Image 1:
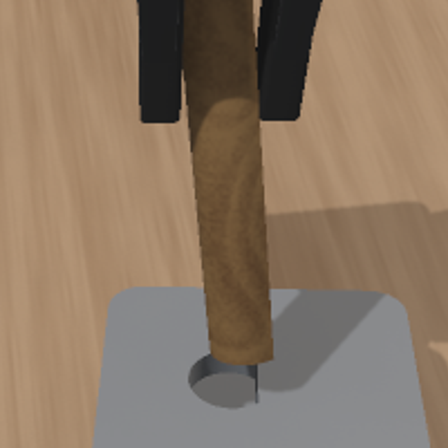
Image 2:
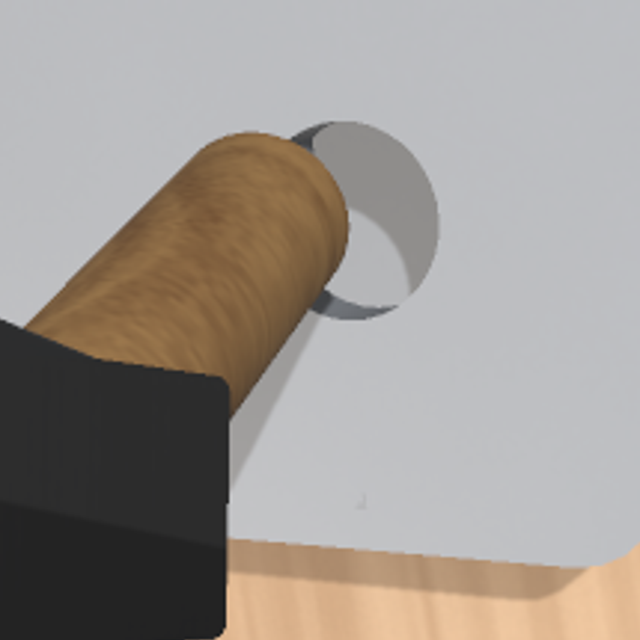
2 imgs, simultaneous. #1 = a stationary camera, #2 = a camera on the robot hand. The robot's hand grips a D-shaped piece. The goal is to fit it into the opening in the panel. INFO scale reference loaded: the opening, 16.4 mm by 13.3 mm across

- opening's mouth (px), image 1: (231, 378)
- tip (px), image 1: (248, 346)
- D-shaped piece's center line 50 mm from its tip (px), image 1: (228, 65)
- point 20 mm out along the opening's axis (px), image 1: (237, 295)
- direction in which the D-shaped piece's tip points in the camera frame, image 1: [0.14, 0.82, 0.56]
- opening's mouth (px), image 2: (344, 221)
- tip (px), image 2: (259, 220)
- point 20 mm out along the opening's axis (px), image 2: (230, 262)
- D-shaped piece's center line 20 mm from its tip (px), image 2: (170, 325)
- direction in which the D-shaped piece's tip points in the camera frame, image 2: [0.38, -0.46, 0.81]
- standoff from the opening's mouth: 9.6 mm
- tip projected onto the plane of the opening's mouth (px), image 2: (312, 203)
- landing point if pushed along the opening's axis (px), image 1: (245, 384)
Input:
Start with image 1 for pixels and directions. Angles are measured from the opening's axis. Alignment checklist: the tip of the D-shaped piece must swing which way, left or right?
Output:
left
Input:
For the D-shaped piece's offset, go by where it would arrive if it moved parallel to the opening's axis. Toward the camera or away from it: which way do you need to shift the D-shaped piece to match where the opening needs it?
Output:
Away
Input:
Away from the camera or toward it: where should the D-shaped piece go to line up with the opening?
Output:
Away from it
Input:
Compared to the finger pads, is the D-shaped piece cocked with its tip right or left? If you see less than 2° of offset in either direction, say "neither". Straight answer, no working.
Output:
right
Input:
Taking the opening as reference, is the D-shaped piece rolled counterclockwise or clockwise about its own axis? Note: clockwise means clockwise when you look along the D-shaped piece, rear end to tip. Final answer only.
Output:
counterclockwise
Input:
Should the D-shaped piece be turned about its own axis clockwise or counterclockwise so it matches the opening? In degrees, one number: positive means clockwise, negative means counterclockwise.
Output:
3
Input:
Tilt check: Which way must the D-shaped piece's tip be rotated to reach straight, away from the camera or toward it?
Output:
The tip must be rotated 13° away from the camera.
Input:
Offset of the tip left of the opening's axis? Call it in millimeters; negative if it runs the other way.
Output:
-2.8
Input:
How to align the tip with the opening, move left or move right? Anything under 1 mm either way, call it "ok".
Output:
left
